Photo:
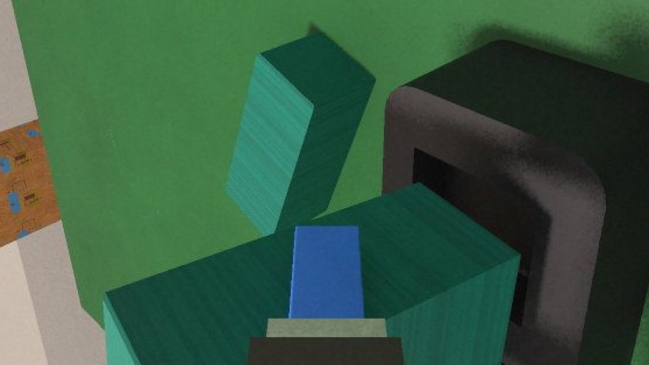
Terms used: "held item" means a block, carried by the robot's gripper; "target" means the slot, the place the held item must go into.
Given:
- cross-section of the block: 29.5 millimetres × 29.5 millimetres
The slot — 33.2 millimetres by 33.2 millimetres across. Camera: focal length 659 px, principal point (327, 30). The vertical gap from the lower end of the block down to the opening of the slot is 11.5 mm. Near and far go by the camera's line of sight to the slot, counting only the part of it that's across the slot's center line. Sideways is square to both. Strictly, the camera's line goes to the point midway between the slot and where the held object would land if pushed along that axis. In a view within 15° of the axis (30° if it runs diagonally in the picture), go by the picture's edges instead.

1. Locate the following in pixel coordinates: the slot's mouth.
(466, 234)
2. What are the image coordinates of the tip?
(459, 271)
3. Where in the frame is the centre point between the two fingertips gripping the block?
(327, 309)
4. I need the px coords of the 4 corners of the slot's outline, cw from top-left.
(414, 147), (538, 206), (521, 327), (408, 256)
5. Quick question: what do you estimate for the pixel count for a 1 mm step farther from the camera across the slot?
2.9
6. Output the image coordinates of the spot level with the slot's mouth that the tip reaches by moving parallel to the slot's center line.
(488, 247)
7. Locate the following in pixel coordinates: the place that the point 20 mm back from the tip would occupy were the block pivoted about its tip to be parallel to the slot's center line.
(401, 321)
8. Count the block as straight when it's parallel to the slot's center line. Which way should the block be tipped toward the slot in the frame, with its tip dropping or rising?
rising
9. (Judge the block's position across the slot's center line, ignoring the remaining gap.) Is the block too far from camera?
No
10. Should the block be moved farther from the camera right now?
Yes
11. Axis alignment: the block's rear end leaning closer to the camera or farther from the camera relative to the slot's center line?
farther
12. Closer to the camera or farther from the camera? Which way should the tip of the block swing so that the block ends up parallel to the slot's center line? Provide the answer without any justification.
farther
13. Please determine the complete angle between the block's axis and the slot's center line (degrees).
11°
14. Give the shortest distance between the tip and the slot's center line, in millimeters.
6.2 mm
